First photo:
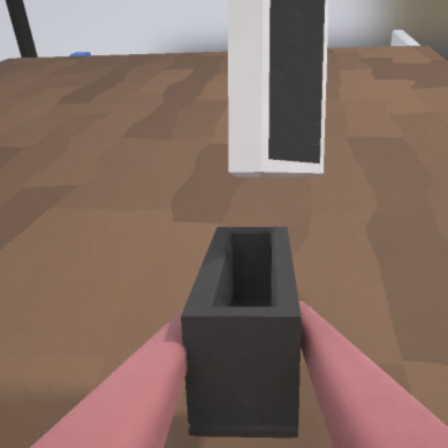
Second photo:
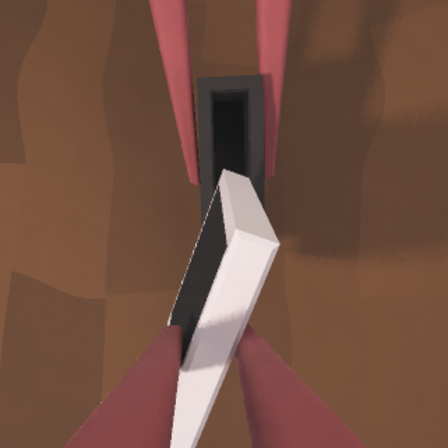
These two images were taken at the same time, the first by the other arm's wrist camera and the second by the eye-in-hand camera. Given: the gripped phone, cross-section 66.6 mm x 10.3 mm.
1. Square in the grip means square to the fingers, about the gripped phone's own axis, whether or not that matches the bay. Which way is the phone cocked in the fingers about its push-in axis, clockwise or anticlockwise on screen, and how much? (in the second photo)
clockwise, 21.4°
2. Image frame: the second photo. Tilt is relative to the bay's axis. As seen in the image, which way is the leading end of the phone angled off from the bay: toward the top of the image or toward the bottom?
top
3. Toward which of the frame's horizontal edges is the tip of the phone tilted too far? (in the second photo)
Toward the top edge
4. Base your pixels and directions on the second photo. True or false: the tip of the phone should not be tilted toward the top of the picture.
True
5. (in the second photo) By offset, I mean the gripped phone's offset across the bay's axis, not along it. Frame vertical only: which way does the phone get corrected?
Toward the top
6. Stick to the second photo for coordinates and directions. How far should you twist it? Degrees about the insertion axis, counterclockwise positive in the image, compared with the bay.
+21.5
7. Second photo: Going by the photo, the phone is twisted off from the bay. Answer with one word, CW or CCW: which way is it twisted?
CW
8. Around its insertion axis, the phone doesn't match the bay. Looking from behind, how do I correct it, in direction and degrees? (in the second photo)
Counter-clockwise by 21.5°
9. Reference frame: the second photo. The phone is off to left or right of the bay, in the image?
Left
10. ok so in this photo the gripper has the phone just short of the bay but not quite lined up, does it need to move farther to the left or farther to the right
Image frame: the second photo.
farther to the right
